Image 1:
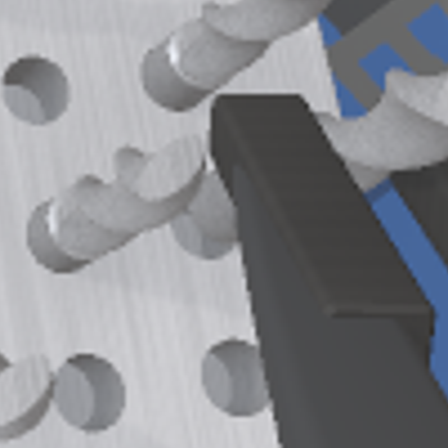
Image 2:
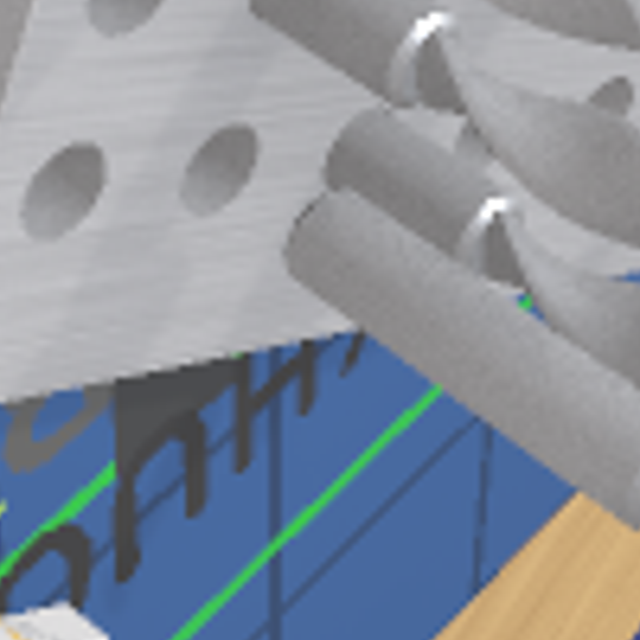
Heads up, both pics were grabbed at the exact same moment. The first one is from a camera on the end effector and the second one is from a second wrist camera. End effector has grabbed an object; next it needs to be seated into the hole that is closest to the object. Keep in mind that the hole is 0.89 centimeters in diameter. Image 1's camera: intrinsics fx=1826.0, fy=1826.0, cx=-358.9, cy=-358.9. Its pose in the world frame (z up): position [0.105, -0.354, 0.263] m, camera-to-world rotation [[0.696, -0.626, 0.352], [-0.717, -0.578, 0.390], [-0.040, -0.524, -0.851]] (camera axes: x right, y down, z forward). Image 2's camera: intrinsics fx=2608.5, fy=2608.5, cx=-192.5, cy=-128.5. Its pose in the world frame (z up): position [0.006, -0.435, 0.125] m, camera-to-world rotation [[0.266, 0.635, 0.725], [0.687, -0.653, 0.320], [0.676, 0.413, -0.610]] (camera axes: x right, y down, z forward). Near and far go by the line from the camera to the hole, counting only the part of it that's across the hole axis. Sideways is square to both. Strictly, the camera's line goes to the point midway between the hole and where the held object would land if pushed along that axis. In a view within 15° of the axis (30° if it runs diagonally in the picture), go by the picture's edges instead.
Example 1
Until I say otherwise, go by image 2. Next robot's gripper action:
Shift the object 0.7 mm down in the image. Then slide it straight in.
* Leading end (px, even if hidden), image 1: [222, 208]
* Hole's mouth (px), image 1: [205, 222]
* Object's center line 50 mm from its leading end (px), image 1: [357, 143]
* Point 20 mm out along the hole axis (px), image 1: [248, 202]
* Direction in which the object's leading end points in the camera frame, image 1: [0.03, 0.41, 0.91]
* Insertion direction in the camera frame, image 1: [0.03, 0.41, 0.91]
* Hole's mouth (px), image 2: [219, 170]
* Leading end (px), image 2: [317, 230]
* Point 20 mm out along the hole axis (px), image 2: [395, 297]
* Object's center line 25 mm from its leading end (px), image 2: [557, 403]
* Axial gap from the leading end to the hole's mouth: 10.7 mm
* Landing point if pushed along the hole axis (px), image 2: [225, 164]
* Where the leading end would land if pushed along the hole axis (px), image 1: [200, 219]
